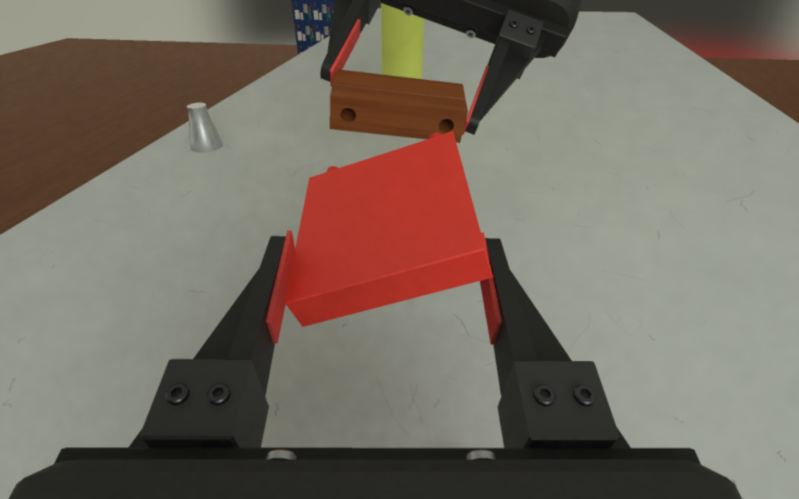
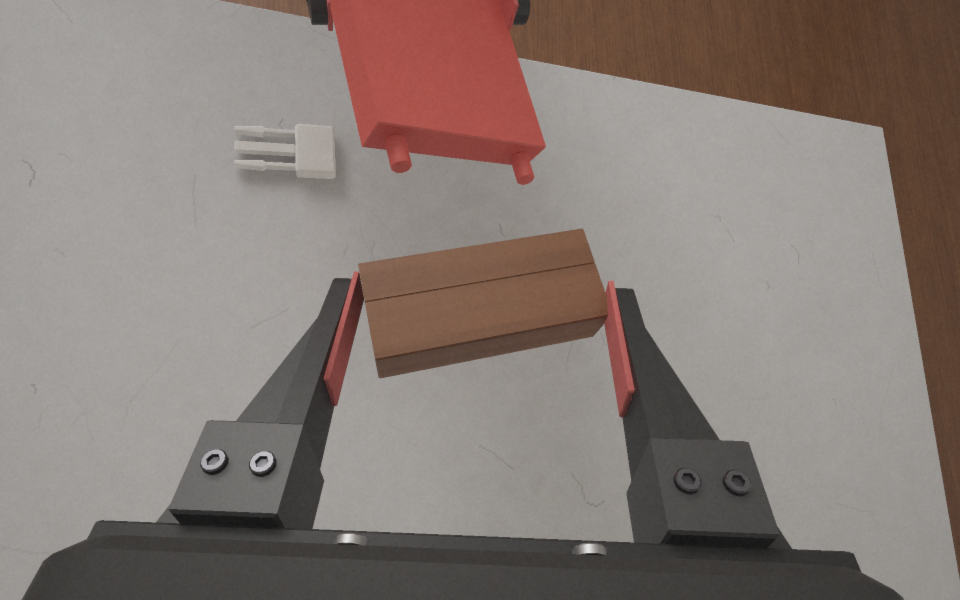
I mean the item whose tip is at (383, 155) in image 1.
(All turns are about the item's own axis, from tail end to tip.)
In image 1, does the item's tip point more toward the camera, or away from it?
away
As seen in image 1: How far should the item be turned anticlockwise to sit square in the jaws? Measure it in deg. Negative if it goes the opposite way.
-20
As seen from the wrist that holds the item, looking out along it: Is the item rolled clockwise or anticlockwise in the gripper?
anticlockwise
